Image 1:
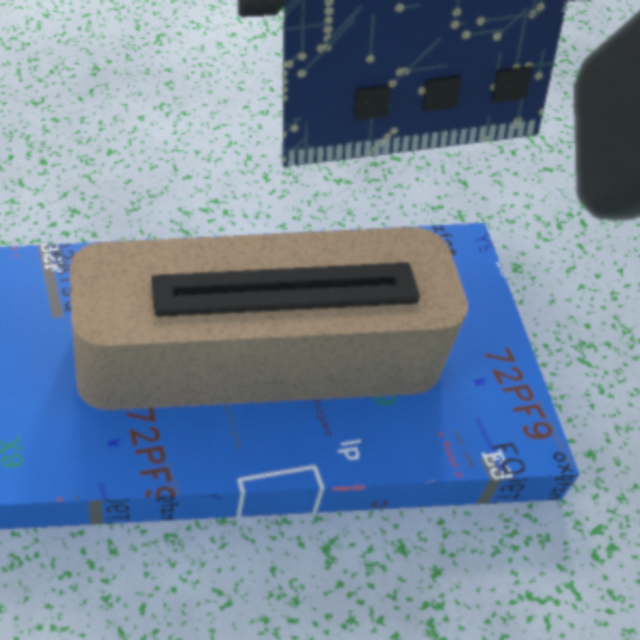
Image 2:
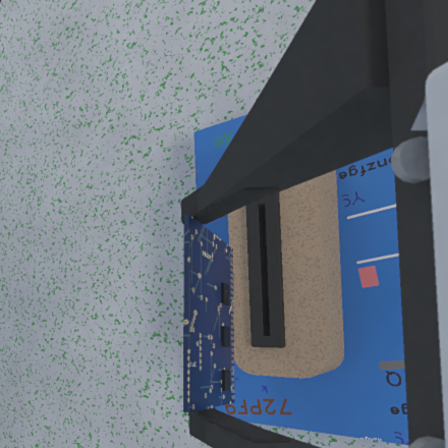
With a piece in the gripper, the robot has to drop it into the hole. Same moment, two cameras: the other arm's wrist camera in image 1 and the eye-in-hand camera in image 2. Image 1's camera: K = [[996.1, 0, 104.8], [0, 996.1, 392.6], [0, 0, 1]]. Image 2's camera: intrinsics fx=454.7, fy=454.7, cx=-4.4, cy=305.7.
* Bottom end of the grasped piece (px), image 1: (408, 150)
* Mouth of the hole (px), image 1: (284, 285)
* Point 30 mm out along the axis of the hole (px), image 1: (301, 194)
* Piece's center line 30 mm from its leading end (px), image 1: (424, 15)
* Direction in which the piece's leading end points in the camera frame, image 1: [0.12, 0.69, 0.72]
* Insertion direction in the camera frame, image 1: [0.02, 0.58, 0.82]
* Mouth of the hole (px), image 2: (263, 269)
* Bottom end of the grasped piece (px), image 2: (231, 324)
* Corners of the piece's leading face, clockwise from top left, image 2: (228, 251), (233, 251), (234, 400), (229, 400)
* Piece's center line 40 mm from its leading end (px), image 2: (195, 314)
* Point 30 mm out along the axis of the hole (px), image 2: (234, 264)
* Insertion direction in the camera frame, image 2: [0.75, 0.01, 0.66]
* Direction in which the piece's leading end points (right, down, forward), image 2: [0.65, 0.11, 0.76]
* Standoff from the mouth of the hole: 39.5 mm
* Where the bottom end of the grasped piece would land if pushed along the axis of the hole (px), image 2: (271, 322)
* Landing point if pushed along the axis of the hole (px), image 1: (372, 275)

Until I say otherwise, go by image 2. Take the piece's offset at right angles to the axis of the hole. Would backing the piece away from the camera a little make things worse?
No

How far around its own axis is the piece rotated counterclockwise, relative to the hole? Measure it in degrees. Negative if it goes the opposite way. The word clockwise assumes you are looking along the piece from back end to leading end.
0

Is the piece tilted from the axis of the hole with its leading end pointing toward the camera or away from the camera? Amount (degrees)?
Away, 8°

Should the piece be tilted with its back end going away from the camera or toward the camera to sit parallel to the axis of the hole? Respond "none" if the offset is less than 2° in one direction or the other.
Away

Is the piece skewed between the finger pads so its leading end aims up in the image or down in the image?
Down

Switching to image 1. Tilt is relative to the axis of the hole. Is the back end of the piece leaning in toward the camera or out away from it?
away

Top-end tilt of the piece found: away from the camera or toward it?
The top end is tilted 6° away from the camera.

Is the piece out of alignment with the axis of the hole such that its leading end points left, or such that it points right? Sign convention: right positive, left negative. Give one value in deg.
8

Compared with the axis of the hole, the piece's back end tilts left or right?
Left
